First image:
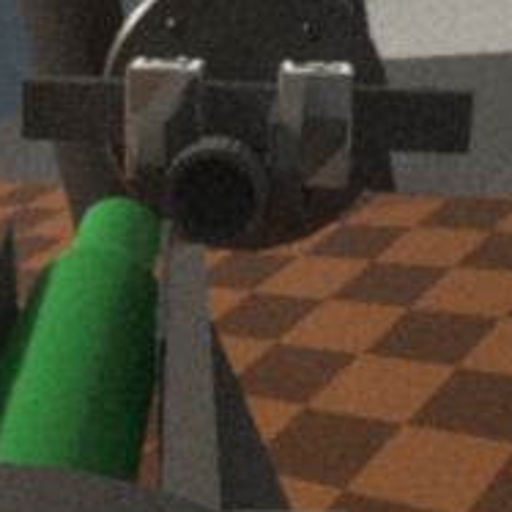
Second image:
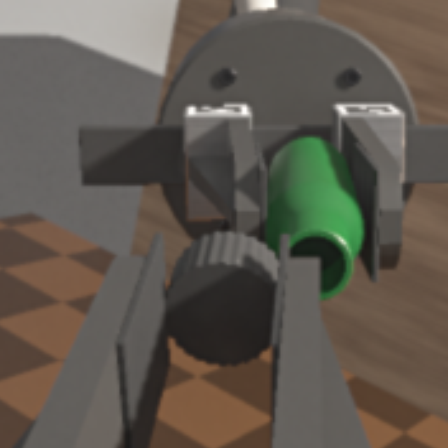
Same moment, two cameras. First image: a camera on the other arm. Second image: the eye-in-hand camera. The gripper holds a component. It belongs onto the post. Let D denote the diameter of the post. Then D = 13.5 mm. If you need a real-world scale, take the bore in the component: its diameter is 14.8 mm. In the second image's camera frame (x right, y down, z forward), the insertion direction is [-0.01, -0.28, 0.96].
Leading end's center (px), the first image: (213, 200)
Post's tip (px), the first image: (120, 235)
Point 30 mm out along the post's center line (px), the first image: (141, 166)
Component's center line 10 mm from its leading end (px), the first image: (217, 187)
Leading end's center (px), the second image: (228, 282)
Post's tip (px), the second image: (314, 265)
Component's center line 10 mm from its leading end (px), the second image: (223, 312)
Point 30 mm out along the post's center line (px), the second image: (318, 321)
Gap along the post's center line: 1.34 cm
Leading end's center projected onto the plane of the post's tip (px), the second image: (233, 260)
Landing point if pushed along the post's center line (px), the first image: (208, 233)

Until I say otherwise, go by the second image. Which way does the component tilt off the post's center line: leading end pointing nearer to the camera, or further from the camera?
Nearer

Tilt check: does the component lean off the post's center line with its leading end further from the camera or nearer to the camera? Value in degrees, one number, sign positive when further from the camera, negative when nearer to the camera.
-11
